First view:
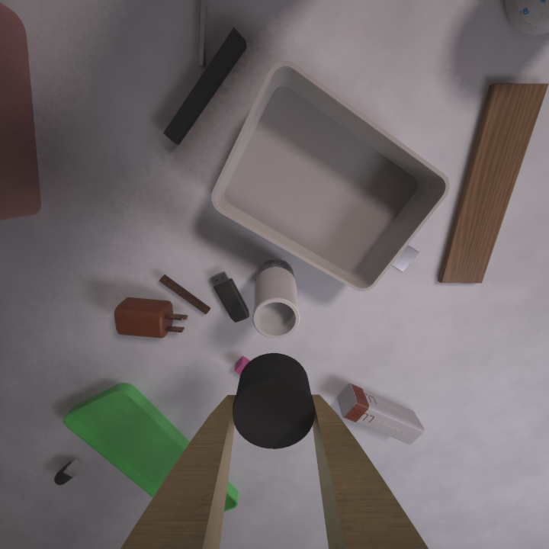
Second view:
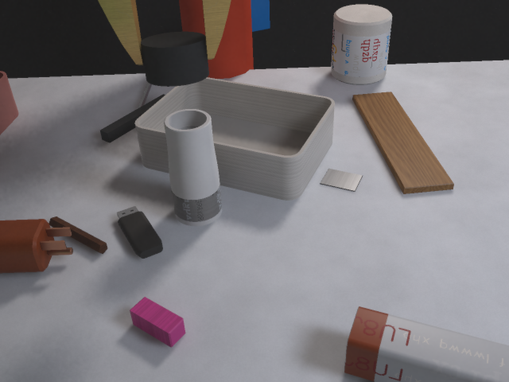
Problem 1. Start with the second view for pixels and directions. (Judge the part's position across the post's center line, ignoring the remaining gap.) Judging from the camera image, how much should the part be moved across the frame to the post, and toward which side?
2 mm toward the right
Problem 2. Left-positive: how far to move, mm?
-2 mm
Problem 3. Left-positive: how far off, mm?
2 mm
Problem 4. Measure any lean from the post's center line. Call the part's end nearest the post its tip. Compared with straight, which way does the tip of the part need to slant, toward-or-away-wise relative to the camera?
Away from the camera
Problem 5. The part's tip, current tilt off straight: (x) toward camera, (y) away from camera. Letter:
x
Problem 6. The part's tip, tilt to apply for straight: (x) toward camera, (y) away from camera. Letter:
y
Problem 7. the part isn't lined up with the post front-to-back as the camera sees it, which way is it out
forward, toward the camera
